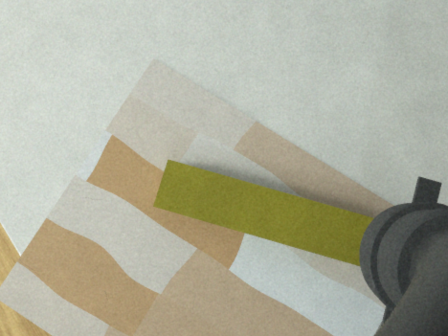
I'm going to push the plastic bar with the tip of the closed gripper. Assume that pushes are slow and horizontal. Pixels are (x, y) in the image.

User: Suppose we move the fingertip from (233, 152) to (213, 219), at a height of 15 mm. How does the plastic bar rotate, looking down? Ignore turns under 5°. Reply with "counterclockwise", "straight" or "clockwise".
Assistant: counterclockwise
